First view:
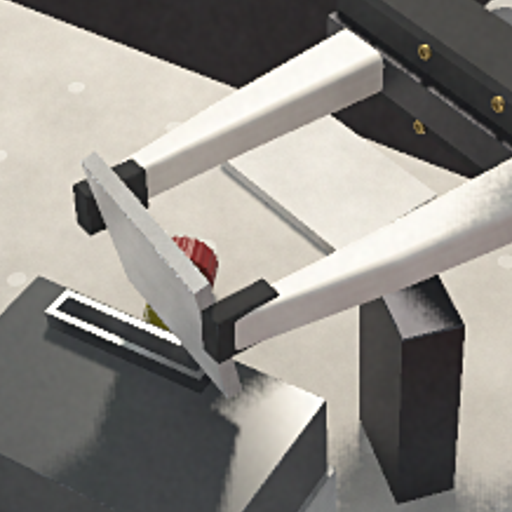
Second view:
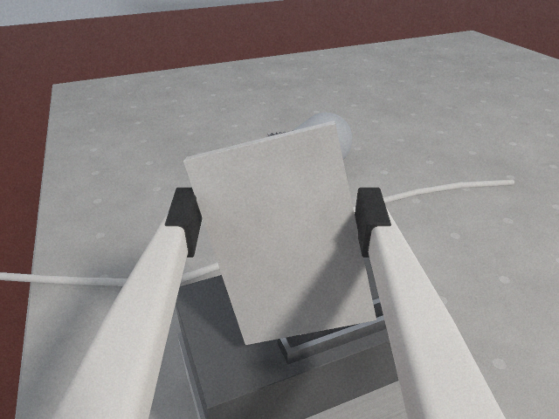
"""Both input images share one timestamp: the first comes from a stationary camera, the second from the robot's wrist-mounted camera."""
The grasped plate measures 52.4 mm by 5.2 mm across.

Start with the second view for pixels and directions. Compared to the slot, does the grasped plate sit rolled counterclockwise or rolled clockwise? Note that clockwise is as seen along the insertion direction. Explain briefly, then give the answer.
Across its leading end, its midline runs from (246, 341) to (375, 316)
Matched to the slot, that would run from (248, 356) to (366, 303)
So it's rolled about 22° clockwise
So: clockwise
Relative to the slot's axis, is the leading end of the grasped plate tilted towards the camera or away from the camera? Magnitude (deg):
towards, 13 degrees
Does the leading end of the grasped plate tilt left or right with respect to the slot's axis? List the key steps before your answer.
Leading end at (309, 329)
50 mm back along its center line: (278, 215)
If it were straight, that would be at (313, 229)
The difference has a component of 38.5 px left
At about 2.89 px/mm, that's 38.5 / 2.89 = 13.3 mm
Its back end leans asin(13.3 / 50) = 15° that way, so its leading end points right
So: right
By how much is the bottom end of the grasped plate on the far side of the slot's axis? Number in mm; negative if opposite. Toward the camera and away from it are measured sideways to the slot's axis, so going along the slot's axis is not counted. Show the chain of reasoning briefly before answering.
The second view: leading end at (309, 329), slot at (346, 320)
The first view: leading end at (184, 334), slot at (131, 333)
Let g be the gap along the axis, d the offset away from the second view's camera, and s the offset to the right in the second view
s ≈ -14.5 mm
In the second view it looks -5.2 mm out along the axis: 0.66 g + 0.75 d + 0.04 s = -5.2
In the first view it looks -2.6 mm out along the axis: 0.68 g - 0.24 d + 0.69 s = -2.6
Solving: g = 6.7 mm, d = -12.0 mm
So: -12.0
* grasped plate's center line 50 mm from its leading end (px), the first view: (159, 265)
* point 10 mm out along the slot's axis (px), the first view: (128, 311)
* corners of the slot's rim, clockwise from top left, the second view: (284, 334), (395, 296), (405, 307), (290, 347)
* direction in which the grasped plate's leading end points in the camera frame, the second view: [0.25, 0.91, 0.34]
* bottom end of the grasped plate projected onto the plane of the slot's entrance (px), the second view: (309, 340)
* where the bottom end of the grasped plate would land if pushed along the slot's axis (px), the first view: (185, 348)
